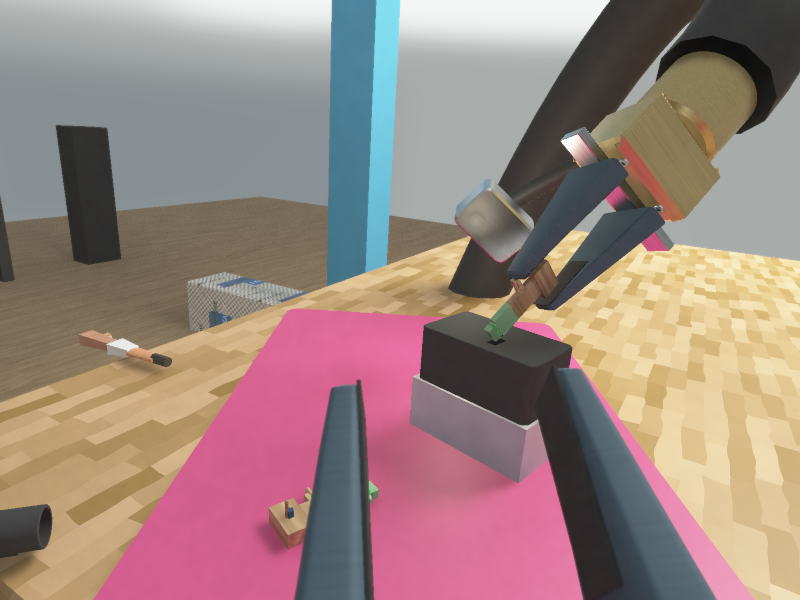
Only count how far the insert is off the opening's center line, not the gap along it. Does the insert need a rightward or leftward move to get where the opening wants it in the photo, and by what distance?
Rightward, 3.9 mm
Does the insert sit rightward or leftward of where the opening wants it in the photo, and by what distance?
Leftward, 3.9 mm
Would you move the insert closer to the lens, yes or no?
No
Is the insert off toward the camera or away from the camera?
toward the camera
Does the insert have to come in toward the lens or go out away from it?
out
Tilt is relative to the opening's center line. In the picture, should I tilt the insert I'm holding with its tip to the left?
No
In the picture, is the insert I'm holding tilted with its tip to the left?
Yes
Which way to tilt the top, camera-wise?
Toward the camera.
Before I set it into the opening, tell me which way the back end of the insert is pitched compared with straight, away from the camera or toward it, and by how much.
Away from the camera by 36°
